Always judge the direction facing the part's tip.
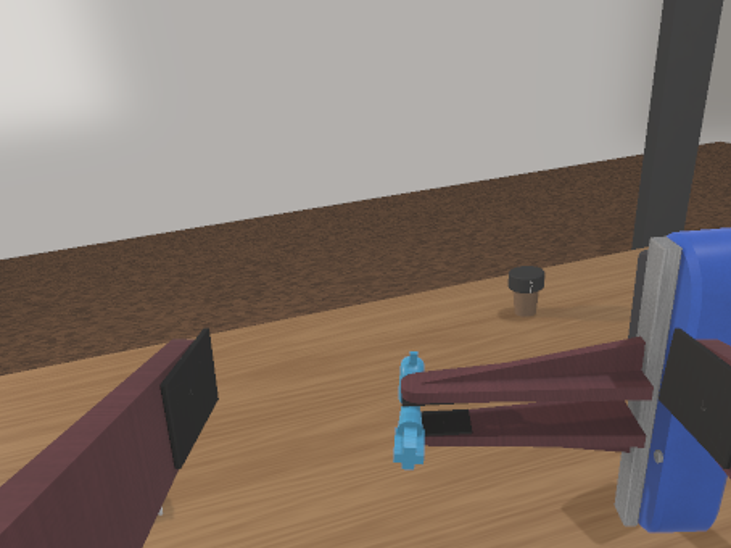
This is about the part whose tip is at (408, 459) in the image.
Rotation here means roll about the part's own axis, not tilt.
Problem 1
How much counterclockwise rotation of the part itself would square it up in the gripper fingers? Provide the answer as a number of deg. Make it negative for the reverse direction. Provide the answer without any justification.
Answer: 8
